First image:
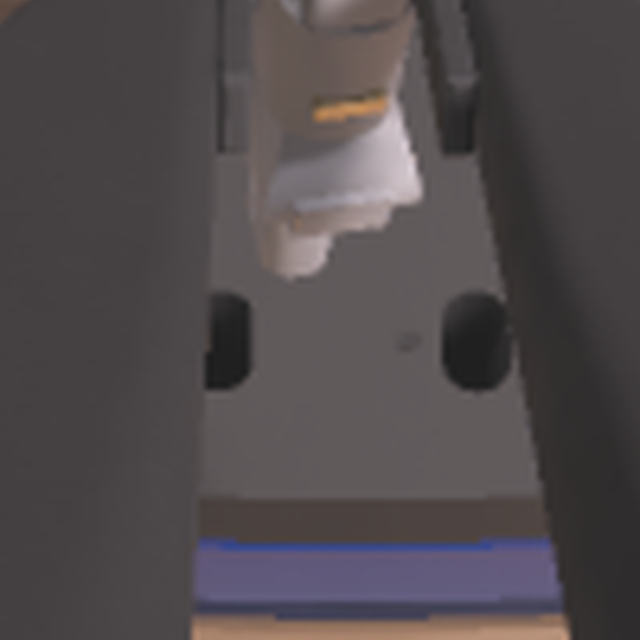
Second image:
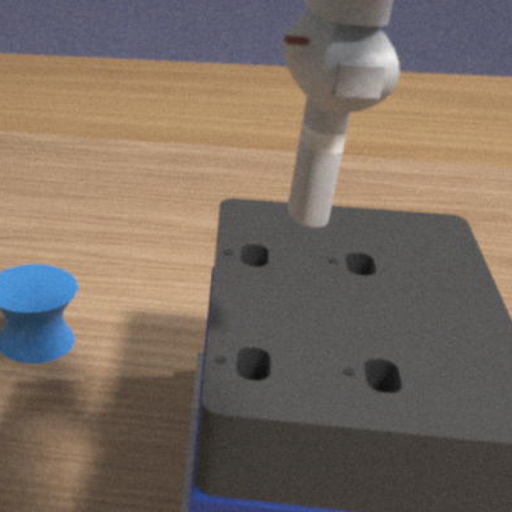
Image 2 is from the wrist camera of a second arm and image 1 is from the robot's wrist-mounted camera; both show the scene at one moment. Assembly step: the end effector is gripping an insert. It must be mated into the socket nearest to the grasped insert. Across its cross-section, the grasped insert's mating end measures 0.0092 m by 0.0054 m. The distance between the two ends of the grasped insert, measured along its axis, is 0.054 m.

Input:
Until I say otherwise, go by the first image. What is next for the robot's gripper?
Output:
Tilt the insert's upper end 5° toward the camera, pivoting on its lower end. Twist it 12° clockwise, as seen from its upper end. Move the insert 5.2 mm left. Then slide it straight in.
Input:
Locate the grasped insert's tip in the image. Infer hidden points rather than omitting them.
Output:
(286, 227)
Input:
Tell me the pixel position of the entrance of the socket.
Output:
(218, 340)
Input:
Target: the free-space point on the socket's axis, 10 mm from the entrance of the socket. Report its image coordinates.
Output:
(218, 306)
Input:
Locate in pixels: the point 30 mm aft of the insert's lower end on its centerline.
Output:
(315, 36)
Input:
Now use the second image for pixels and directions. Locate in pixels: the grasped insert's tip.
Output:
(307, 216)
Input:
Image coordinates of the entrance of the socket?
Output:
(253, 363)
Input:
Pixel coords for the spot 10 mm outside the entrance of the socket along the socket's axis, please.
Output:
(259, 318)
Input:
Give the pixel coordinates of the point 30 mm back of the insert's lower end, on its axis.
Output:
(344, 17)
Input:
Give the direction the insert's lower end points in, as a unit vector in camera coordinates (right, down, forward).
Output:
[-0.06, 0.85, 0.52]
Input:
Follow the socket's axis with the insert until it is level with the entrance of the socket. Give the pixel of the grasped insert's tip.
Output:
(282, 366)
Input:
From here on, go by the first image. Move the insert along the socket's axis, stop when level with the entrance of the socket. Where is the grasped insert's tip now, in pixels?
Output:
(277, 341)
